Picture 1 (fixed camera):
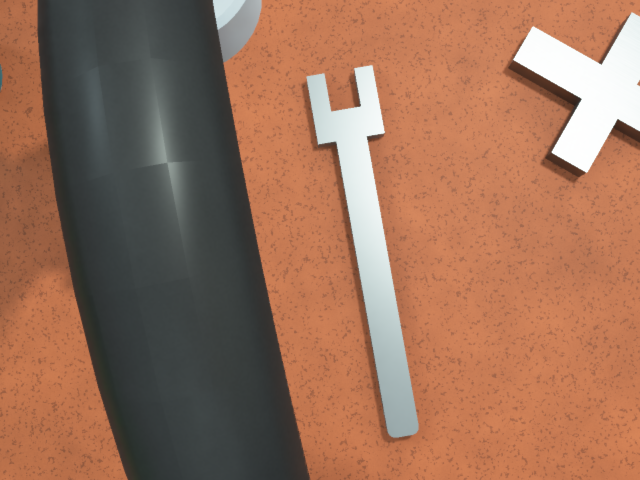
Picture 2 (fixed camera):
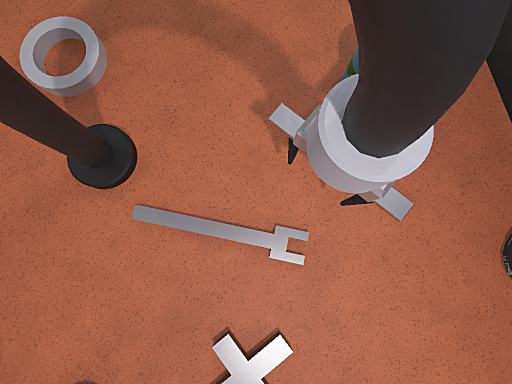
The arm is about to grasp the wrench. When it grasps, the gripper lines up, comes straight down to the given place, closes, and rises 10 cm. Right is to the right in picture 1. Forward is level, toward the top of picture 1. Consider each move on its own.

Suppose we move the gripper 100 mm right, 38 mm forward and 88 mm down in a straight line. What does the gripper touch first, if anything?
The wrench

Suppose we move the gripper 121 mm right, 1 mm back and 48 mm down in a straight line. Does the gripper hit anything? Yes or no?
No

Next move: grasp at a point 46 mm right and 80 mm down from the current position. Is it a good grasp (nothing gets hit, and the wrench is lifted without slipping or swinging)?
No

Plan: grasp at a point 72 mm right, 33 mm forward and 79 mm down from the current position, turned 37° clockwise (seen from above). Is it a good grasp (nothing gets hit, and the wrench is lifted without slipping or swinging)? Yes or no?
No

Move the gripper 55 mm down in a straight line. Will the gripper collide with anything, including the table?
No.

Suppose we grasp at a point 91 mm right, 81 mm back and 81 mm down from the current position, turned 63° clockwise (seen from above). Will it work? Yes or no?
Yes

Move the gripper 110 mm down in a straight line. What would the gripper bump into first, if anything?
The table

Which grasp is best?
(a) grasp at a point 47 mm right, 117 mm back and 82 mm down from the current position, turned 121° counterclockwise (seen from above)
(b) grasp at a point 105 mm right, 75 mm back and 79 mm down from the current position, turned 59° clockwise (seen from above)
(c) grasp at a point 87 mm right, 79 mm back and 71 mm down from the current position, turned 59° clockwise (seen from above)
(b)

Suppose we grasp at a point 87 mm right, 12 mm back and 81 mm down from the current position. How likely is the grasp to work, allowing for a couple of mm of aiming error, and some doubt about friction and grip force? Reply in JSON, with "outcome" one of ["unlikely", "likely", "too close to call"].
{"outcome": "unlikely"}

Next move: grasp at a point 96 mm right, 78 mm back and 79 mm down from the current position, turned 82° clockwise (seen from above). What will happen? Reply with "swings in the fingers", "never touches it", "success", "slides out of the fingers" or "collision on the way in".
success

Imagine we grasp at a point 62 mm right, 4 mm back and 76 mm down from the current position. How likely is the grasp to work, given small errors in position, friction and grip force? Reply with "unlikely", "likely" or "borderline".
borderline

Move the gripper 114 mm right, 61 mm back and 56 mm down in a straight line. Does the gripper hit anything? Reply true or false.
false

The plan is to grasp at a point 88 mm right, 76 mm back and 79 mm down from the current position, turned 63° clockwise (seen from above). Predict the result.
It's held firmly, and lifts cleanly.

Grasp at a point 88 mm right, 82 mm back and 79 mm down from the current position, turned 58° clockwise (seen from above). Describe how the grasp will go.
It's held firmly, and lifts cleanly.
